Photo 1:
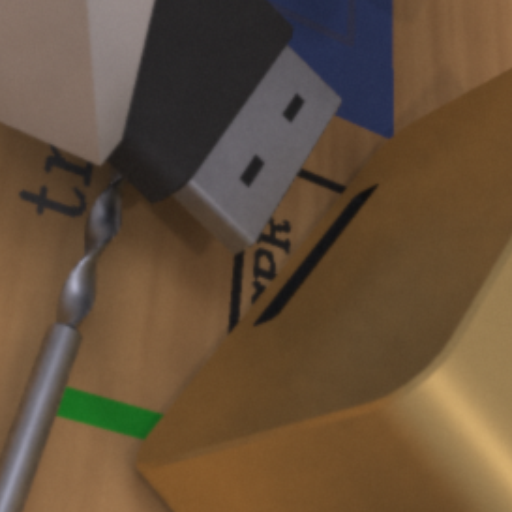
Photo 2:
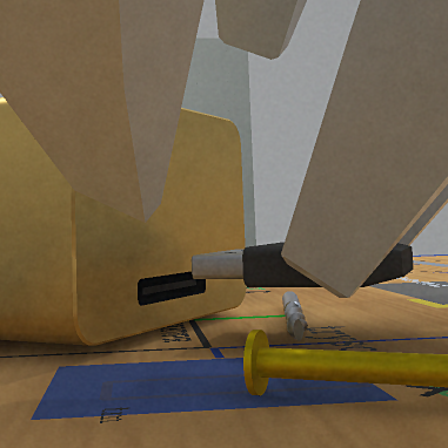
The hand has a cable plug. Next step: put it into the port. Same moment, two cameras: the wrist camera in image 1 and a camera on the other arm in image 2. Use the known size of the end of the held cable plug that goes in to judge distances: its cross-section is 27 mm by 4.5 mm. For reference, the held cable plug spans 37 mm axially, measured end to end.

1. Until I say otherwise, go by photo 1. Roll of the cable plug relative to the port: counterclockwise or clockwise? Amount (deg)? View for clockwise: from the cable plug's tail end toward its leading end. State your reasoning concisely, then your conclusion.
Across its leading end, its midline runs from (242, 252) to (333, 105)
Matched to the port, that would run from (242, 252) to (333, 105)
So it's rolled about 0°
=> 0°

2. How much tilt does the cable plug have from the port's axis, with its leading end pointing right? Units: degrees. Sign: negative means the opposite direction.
5

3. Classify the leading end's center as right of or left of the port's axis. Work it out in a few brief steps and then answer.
Leading end at (291, 173), port at (319, 251)
Gap along the axis ≈ 10.1 mm
Pushed straight in, it lands at (345, 238)
Its miss has a component of 28.5 px right
Scale that way ≈ 8.26 px/mm
Offset = 28.5 / 8.26 = 3.5 mm
=> Right

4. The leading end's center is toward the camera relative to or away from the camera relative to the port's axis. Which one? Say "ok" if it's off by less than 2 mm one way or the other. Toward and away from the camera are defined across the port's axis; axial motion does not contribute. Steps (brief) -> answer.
Photo 1: leading end at (291, 173), port at (319, 251)
Photo 2: leading end at (216, 263), port at (174, 286)
Let g be the gap along the axis, d the offset away from photo 1's camera, and s the offset to the right in photo 1
s ≈ 3.5 mm
In photo 1 it looks 9.0 mm out along the axis: 0.97 g + 0.24 d = 9.0
In photo 2 it looks -4.8 mm across the axis (down is positive): 0.8 d - 0.61 s = -4.8
Solving: g = 10.1 mm, d = -3.3 mm
=> Toward

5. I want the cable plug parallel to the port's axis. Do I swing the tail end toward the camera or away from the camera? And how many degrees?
5° away

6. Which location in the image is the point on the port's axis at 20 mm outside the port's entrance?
(214, 126)

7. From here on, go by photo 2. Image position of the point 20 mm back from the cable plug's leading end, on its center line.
(314, 261)

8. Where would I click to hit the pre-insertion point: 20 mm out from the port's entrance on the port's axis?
(262, 287)

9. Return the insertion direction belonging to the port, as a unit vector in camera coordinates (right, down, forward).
[-0.87, 0.08, 0.49]

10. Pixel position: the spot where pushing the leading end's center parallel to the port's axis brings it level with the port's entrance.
(173, 263)
